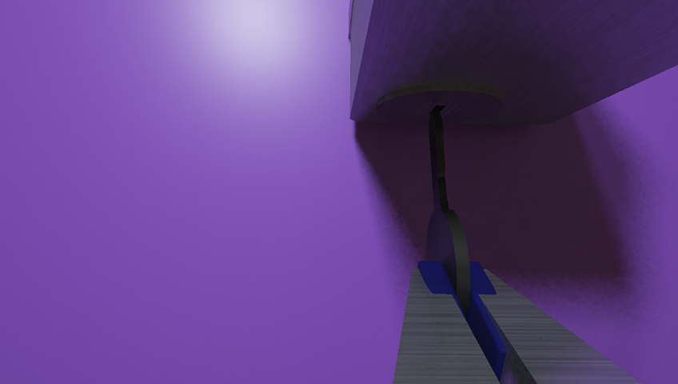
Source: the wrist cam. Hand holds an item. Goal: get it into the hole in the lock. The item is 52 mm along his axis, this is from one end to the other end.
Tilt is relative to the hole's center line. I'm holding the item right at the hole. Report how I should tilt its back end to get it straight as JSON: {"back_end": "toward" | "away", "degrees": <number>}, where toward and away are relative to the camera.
{"back_end": "away", "degrees": 4}
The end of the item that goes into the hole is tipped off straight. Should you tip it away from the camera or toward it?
toward
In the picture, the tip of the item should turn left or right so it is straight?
right
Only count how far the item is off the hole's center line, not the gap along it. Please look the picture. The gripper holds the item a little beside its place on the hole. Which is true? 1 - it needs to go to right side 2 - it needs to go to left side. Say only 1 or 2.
1
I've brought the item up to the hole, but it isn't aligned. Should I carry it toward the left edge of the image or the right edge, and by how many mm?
The right edge, 1 mm
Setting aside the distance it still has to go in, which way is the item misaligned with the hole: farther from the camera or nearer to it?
Nearer
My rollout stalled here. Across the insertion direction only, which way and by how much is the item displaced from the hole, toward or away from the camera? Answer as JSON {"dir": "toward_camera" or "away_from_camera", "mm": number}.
{"dir": "toward_camera", "mm": 3}
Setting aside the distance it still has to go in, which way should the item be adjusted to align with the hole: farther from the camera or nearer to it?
Farther
